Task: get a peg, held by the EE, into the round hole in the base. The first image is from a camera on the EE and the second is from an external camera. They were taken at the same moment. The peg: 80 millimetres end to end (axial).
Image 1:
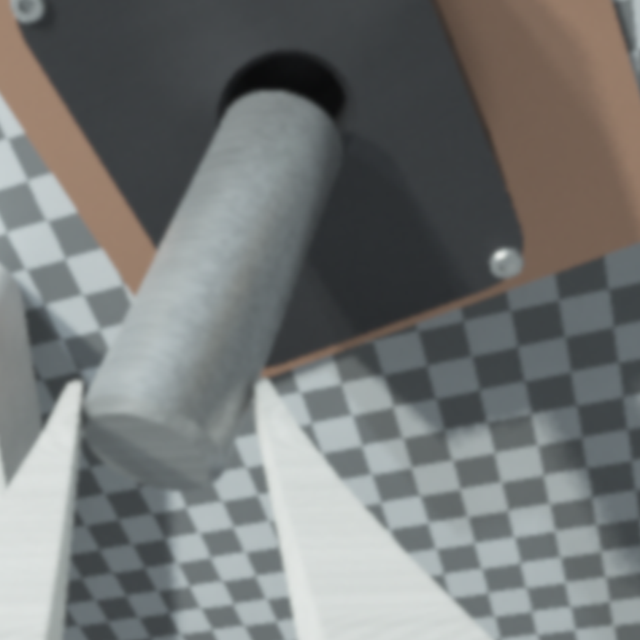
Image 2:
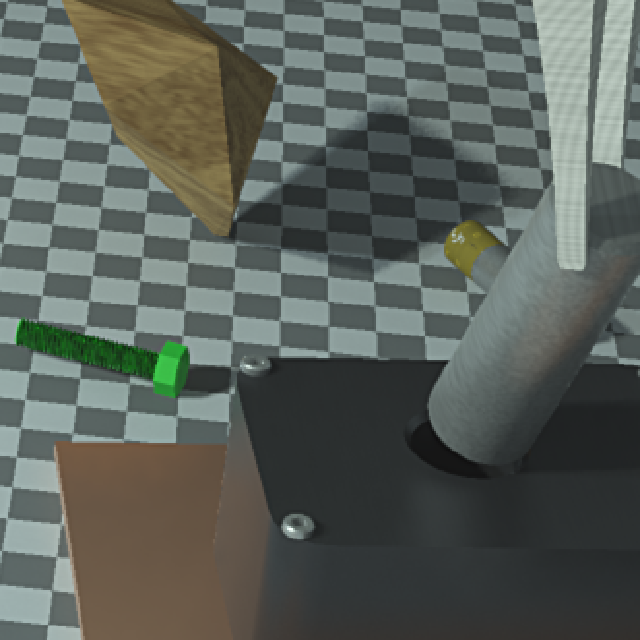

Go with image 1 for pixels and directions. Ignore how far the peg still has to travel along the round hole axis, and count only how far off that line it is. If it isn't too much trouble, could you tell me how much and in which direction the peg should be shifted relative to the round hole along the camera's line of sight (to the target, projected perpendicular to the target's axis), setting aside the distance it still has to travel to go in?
1.7 mm toward the camera
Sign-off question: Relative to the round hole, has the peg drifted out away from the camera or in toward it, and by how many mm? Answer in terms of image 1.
Out away from the camera, 1.7 mm
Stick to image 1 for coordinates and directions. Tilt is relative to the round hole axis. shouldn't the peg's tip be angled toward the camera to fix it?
no
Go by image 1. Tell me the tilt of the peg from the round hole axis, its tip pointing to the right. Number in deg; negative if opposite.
13.0
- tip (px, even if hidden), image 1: (283, 137)
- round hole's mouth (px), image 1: (286, 118)
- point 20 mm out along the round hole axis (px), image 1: (282, 160)
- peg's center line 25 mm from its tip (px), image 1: (247, 221)
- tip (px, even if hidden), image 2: (478, 423)
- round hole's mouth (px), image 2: (467, 441)
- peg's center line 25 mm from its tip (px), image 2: (517, 358)
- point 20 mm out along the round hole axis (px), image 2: (480, 368)
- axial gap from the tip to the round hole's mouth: 5.7 mm
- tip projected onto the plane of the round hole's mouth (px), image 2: (474, 444)
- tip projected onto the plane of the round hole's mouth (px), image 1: (284, 126)
